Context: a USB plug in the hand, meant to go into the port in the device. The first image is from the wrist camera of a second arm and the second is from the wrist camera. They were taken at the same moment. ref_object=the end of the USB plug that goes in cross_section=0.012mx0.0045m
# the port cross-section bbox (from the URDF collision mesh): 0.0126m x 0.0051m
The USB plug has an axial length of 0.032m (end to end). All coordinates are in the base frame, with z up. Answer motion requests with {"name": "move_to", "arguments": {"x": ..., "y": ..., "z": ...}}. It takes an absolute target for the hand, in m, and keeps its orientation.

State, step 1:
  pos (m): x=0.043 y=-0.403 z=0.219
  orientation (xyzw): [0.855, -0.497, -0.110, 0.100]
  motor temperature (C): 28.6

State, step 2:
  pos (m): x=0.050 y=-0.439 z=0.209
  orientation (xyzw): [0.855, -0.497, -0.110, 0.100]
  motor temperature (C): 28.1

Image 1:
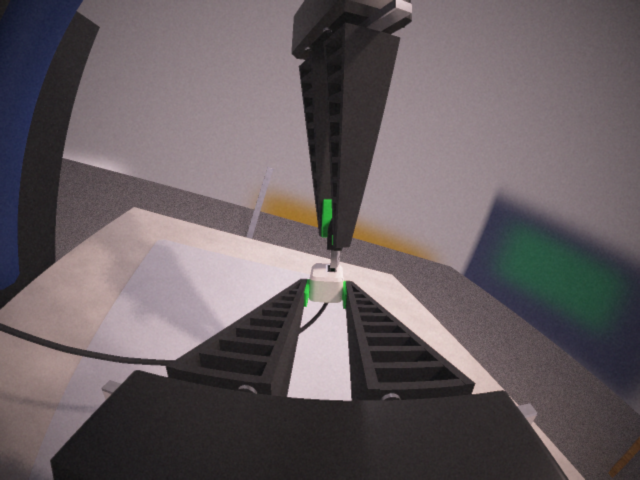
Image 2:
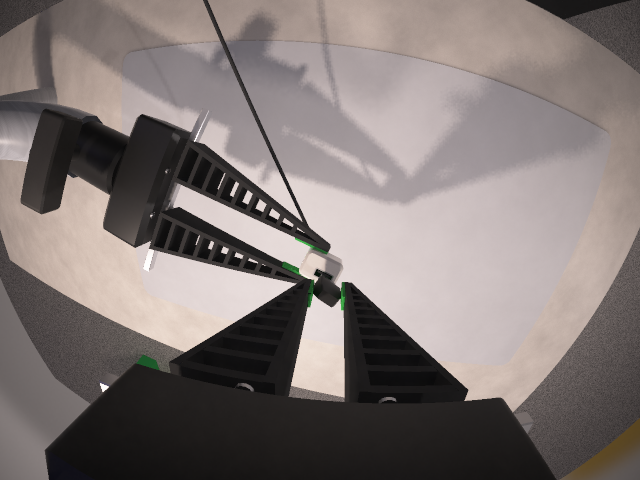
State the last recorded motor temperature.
28.1 C

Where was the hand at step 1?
x=0.043 y=-0.403 z=0.219
